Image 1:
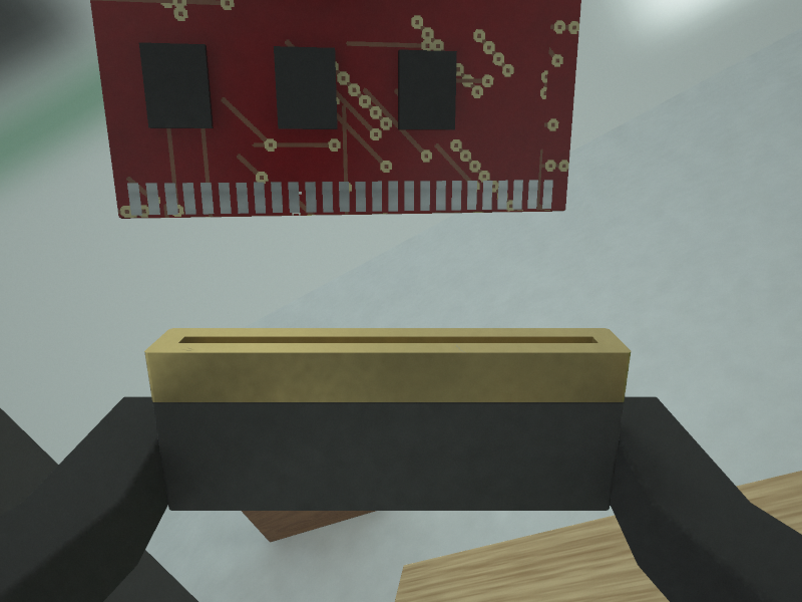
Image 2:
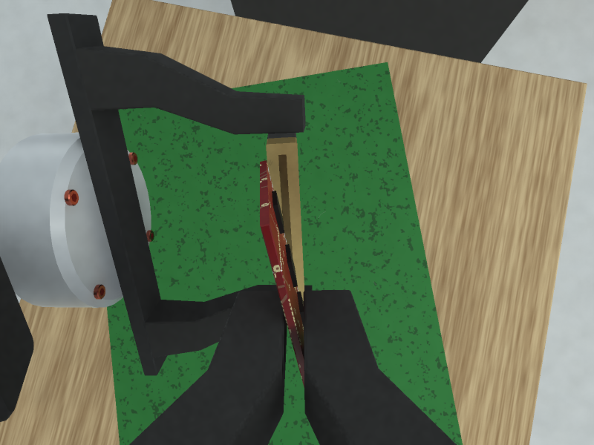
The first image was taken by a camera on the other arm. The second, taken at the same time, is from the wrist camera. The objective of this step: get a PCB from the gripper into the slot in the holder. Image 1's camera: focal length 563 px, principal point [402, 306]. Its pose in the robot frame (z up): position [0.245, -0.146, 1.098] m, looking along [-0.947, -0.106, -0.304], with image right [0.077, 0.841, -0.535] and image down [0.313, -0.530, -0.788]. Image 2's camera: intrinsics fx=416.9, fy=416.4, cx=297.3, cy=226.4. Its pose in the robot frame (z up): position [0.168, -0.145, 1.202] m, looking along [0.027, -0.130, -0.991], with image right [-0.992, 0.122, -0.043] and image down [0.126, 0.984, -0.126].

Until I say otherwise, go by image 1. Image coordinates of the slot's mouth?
[388, 339]
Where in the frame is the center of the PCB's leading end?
[354, 214]
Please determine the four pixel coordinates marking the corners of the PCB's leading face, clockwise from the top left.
[125, 218], [129, 217], [555, 210], [560, 211]
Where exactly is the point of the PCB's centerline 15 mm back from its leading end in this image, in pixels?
[352, 84]
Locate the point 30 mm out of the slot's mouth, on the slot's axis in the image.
[386, 100]
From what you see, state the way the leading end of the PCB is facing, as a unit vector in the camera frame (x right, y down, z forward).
[0.00, 0.96, 0.26]
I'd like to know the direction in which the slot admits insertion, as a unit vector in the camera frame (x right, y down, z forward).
[0.00, 0.95, 0.31]
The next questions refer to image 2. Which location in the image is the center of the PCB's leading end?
[287, 256]
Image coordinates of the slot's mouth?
[287, 241]
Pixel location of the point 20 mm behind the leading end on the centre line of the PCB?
[292, 298]
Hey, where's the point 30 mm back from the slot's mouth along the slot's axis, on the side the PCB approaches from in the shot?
[288, 296]
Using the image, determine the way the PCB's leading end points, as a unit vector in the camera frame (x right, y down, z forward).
[-0.08, -0.42, 0.90]
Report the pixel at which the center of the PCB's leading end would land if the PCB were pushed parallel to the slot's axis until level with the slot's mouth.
[286, 229]
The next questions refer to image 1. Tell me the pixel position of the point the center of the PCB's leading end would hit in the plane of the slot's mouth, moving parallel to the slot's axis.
[358, 340]
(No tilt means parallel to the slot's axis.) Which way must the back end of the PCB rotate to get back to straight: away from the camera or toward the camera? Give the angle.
Toward the camera, 3°
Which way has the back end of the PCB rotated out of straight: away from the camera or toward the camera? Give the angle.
Away from the camera, 3°
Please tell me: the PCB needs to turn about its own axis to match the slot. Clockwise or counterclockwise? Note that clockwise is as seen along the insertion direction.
Clockwise
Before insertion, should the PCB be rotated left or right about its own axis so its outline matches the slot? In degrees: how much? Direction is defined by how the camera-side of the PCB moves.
9° left
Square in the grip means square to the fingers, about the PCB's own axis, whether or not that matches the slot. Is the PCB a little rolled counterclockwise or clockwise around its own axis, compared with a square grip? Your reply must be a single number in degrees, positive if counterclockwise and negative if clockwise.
+11
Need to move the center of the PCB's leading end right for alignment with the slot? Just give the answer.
Yes
